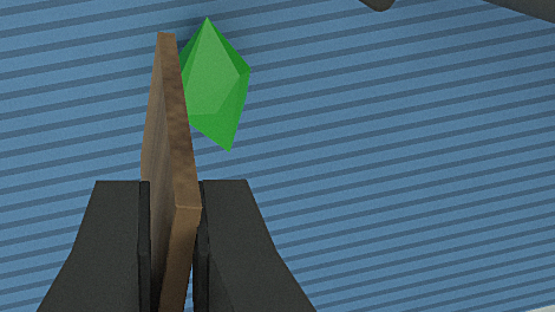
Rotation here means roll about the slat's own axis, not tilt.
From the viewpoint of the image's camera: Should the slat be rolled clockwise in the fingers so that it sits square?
no
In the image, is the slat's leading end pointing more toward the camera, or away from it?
away
